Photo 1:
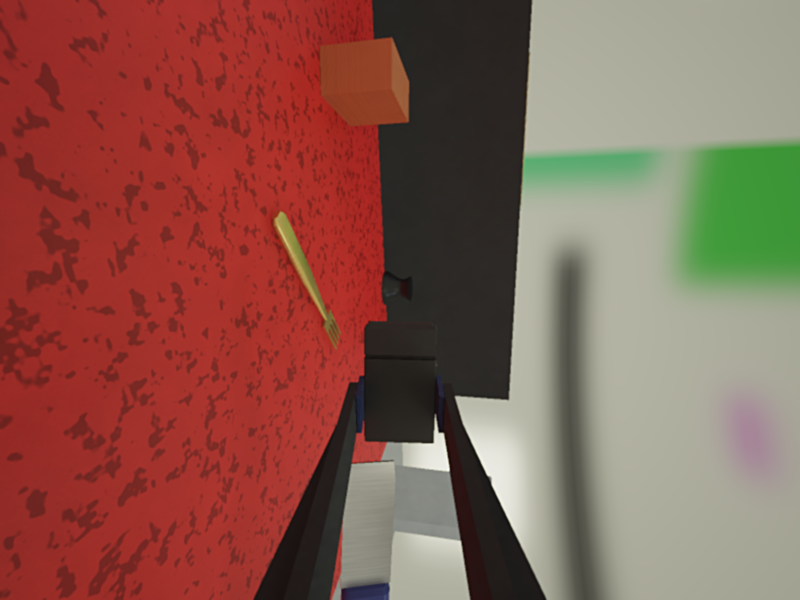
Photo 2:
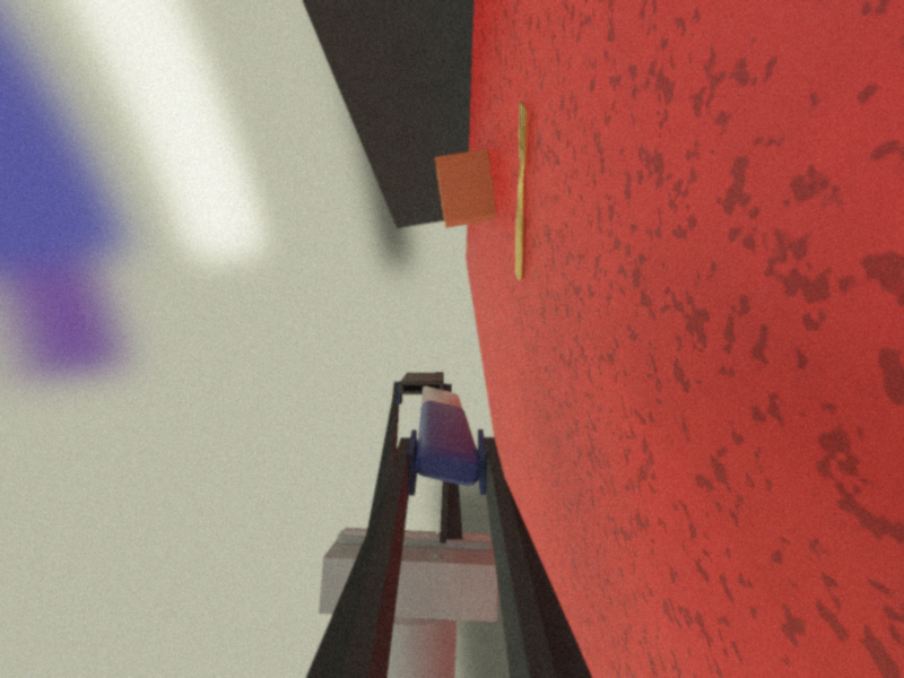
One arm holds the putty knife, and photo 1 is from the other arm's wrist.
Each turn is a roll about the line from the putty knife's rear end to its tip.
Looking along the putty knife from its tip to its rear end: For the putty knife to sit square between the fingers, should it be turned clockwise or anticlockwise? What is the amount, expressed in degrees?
Clockwise, 14°

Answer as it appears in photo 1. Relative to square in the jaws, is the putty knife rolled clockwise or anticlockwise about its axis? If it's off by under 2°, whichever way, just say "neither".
Anticlockwise

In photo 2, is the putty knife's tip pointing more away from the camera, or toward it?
Away

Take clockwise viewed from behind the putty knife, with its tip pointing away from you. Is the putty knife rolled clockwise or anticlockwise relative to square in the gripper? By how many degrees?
Clockwise, 14°

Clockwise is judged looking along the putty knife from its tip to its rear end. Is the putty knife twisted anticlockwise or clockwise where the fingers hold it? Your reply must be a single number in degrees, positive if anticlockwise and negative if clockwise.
+14
